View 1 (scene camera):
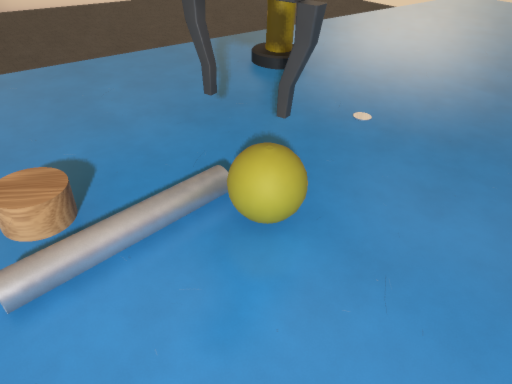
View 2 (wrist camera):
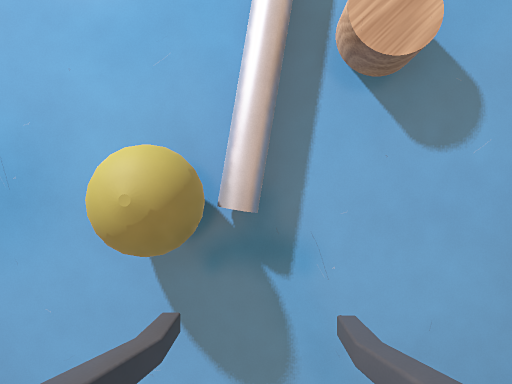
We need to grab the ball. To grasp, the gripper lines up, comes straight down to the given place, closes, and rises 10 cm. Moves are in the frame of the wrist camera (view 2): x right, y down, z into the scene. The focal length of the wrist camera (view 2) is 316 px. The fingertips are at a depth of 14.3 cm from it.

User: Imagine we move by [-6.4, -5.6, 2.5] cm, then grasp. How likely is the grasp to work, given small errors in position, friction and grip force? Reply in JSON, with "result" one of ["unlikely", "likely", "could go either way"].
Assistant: {"result": "likely"}

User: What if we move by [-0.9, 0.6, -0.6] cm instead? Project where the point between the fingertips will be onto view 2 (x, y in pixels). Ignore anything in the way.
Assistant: [236, 344]

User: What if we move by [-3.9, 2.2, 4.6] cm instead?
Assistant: [193, 330]

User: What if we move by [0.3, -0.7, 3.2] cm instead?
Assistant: [262, 287]

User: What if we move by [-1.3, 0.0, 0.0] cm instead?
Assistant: [230, 324]

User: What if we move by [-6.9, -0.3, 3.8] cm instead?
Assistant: [138, 291]

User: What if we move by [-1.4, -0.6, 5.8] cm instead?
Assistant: [236, 276]

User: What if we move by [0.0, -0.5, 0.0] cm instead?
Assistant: [258, 312]
